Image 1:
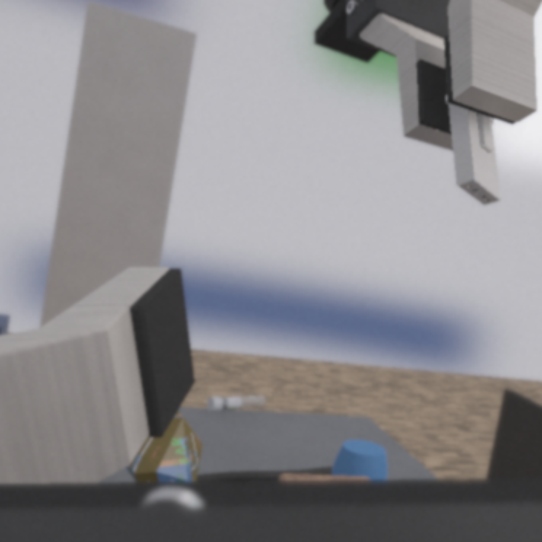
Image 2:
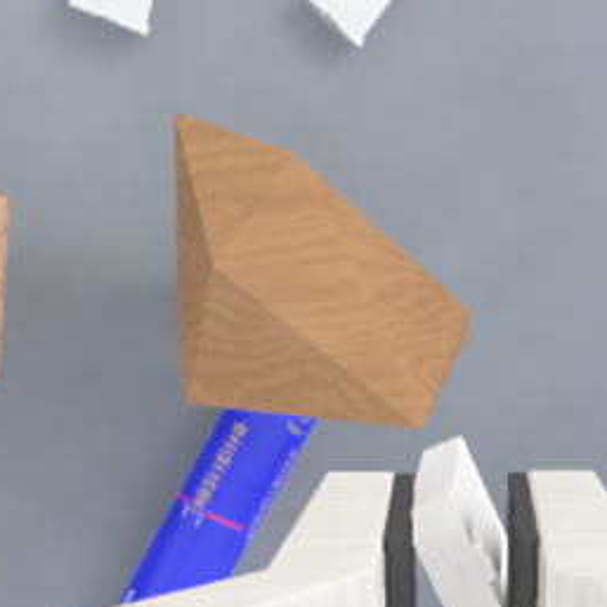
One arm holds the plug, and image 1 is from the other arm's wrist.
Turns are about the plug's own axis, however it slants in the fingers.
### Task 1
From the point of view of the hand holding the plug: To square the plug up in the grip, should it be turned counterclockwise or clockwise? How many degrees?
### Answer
clockwise, 23°
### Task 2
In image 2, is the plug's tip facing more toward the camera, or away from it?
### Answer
away
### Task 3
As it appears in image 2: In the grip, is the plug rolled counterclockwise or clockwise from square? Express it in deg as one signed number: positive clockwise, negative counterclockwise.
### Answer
-23
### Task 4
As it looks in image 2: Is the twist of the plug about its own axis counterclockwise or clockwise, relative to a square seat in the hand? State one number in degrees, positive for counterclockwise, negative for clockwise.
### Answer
23
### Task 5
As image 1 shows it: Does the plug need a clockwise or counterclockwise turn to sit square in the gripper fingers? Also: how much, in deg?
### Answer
counterclockwise, 23°
